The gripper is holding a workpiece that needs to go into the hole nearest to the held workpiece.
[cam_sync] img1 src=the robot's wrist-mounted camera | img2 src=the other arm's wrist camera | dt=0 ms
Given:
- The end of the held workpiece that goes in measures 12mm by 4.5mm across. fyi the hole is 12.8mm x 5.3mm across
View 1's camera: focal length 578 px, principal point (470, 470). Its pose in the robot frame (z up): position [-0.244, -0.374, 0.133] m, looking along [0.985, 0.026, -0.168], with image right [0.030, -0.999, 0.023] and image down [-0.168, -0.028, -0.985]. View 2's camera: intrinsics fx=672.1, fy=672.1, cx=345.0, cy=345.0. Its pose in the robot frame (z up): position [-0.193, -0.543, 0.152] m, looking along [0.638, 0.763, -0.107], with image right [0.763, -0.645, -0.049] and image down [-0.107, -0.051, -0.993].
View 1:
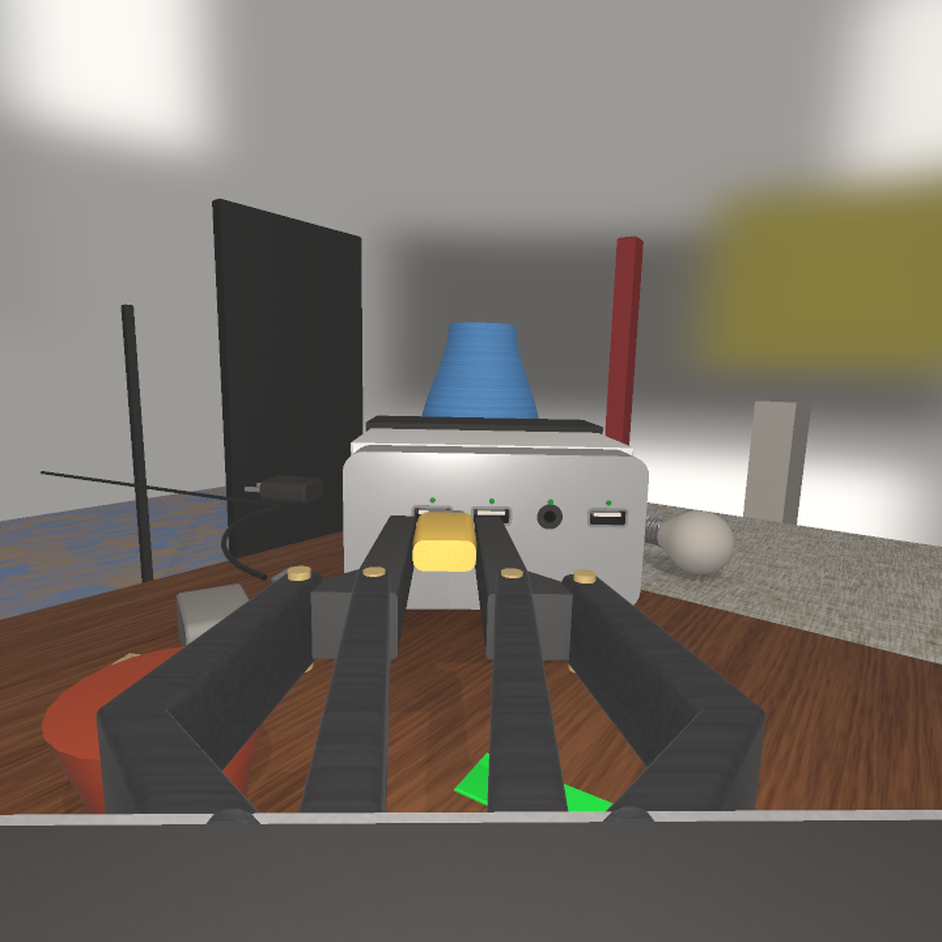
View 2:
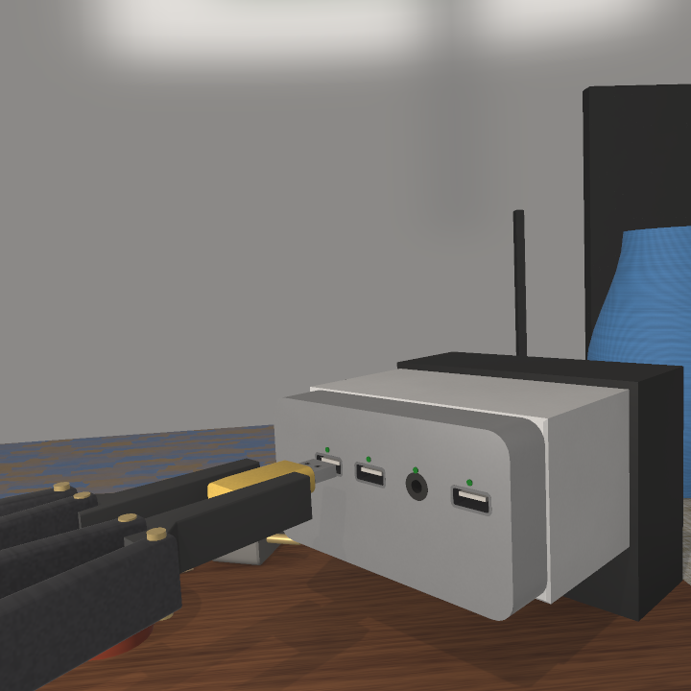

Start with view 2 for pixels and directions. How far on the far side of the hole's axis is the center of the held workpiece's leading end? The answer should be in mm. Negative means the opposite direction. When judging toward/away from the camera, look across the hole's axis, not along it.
-4.8
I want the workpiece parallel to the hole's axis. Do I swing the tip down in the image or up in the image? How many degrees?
down, 0.1°
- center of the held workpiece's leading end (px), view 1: (445, 516)
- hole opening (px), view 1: (432, 515)
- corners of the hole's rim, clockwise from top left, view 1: (414, 507), (450, 508), (450, 522), (414, 522)
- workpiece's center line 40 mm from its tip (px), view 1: (444, 553)
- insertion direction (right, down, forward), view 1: [-0.03, -0.17, 0.98]
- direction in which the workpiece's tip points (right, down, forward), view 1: [-0.03, -0.17, 0.98]
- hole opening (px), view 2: (328, 464)
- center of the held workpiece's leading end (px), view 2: (325, 467)
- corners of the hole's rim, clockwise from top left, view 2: (316, 454), (340, 460), (341, 474), (317, 468)
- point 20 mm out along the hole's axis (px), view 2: (285, 477)
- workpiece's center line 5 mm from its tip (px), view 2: (314, 470)
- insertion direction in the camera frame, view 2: [0.72, -0.11, 0.69]
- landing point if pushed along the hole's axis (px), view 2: (337, 463)
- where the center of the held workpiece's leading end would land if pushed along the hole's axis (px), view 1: (446, 512)
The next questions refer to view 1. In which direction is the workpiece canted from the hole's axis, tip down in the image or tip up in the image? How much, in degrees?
up, 0.2°
